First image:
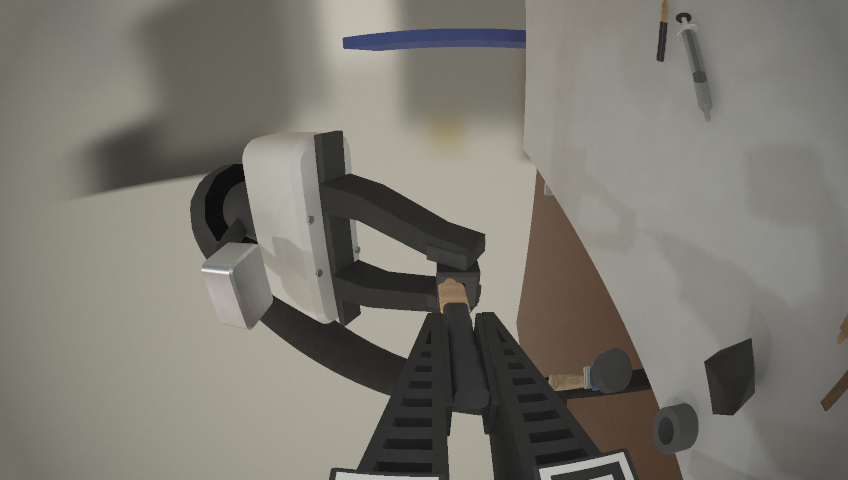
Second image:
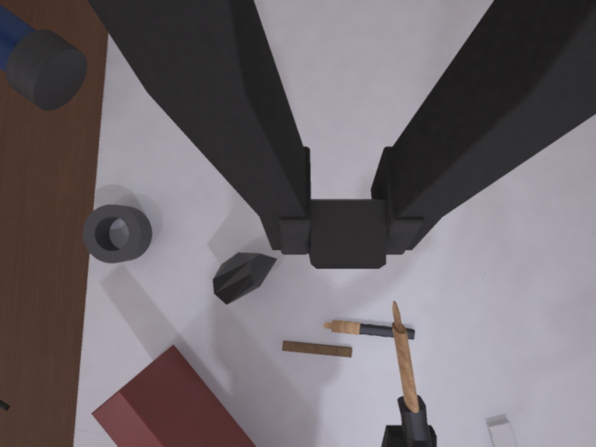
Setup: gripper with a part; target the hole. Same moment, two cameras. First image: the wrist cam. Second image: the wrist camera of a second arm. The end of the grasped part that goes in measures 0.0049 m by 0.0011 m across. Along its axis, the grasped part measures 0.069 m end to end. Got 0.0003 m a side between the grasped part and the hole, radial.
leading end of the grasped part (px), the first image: [449, 278]
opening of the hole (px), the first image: [459, 284]
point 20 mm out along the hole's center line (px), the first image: [463, 313]
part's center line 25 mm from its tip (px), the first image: [454, 307]
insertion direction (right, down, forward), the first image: [0.00, -0.45, 0.90]
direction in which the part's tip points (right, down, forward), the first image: [-0.01, -0.28, 0.96]
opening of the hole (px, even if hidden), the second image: [358, 262]
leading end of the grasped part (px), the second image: [394, 302]
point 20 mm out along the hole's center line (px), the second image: [357, 335]
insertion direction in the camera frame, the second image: [0.00, -1.00, -0.10]
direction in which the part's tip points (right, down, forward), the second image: [-0.18, -0.98, -0.11]
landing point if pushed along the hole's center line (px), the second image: [395, 266]
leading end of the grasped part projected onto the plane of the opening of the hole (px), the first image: [448, 267]
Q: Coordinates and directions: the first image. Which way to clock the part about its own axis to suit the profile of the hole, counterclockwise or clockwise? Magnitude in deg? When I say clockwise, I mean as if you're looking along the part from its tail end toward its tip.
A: 0°
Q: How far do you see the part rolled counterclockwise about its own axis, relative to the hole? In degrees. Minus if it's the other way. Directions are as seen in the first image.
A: 0
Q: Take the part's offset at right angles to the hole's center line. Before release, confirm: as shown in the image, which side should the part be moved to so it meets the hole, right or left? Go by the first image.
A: Right
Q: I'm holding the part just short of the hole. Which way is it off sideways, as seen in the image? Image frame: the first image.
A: Left.
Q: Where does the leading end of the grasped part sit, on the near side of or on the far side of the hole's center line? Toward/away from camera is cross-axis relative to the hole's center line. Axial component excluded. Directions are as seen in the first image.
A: near side
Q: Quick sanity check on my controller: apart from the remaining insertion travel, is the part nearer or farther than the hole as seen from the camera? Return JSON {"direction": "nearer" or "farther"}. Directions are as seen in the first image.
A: {"direction": "nearer"}
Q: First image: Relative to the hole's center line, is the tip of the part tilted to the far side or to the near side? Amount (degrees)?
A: 10° to the far side
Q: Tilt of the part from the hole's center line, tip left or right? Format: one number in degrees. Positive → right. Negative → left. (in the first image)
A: -2
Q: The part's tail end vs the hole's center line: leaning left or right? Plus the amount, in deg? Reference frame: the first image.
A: 2° right
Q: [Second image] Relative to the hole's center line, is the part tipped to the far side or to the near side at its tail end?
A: far side
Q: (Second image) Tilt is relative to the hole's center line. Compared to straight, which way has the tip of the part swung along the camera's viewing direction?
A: Toward the camera
